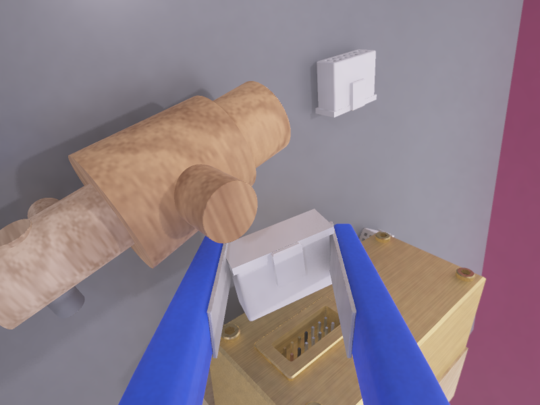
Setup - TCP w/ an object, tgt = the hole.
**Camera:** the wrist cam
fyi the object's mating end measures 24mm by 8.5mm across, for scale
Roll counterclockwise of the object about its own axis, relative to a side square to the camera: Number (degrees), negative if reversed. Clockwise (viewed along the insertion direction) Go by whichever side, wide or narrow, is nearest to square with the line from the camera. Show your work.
Across its leading end, its midline runs from [243, 311] to [326, 273]
Square to the camera, that would run from [240, 299] to [331, 283]
So it's rolled about 19° counterclockwise
Answer: +19

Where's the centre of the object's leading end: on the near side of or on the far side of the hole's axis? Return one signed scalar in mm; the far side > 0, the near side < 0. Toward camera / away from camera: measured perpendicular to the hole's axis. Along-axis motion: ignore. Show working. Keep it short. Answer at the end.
Leading end at [286, 291], hole at [309, 331]
Gap along the axis ≈ 21.4 mm
Pushed straight in, it lands at [286, 350]
Its miss has a component of 20.2 px to the near side
Scale that way ≈ 2.65 px/mm
Offset = 20.2 / 2.65 = 7.6 mm
Answer: -7.6

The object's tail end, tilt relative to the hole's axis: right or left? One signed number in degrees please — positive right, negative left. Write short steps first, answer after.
Leading end at [286, 291]
10 mm back along its center line: [281, 263]
If it were straight, that would be at [286, 260]
The difference has a component of 4.7 px left
At about 4.05 px/mm, that's 4.7 / 4.05 = 1.2 mm
Its tail end leans asin(1.2 / 10) = 7° that way, so its leading end points right
Answer: -7

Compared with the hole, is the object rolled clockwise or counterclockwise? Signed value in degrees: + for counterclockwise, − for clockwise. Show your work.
Across its leading end, its midline runs from [243, 311] to [326, 273]
Matched to the hole, that would run from [251, 319] to [317, 266]
So it's rolled about 17° clockwise
Answer: -17

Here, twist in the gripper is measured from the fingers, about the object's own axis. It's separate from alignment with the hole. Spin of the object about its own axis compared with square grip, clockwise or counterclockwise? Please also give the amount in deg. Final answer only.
counterclockwise, 25 degrees

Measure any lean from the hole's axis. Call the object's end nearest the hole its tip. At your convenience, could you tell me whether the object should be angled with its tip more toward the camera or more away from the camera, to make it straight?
Toward

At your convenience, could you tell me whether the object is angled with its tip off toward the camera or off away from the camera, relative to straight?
Away
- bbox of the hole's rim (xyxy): [270, 305, 346, 362]
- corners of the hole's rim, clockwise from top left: [270, 344], [325, 305], [346, 319], [290, 362]
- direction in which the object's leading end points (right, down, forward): [0.15, 0.83, 0.54]
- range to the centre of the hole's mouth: 11.9 cm
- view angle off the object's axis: 43 degrees
